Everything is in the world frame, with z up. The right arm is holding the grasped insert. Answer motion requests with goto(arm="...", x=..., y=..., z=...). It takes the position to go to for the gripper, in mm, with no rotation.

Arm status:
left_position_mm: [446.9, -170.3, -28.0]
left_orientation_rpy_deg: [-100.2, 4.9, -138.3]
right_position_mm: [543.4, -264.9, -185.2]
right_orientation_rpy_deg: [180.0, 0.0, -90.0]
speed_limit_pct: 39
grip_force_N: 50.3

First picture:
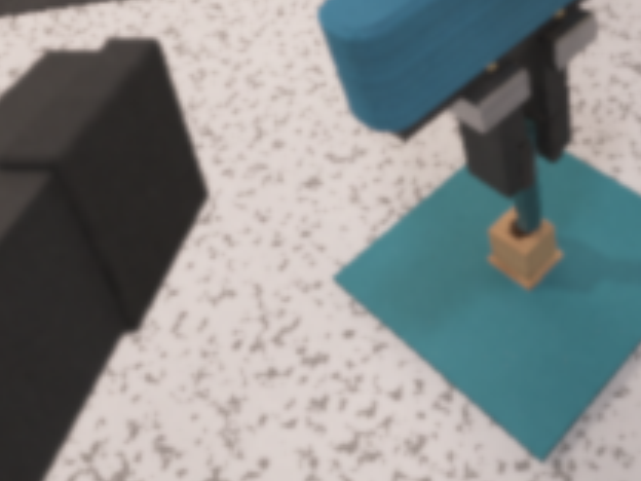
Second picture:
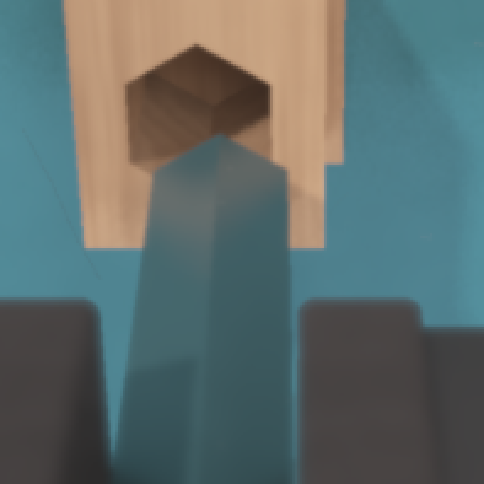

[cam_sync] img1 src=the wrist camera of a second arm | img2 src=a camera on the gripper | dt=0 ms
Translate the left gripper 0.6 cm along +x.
goto(arm="left", x=452.9, y=-170.3, z=-28.0)

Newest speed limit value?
39%
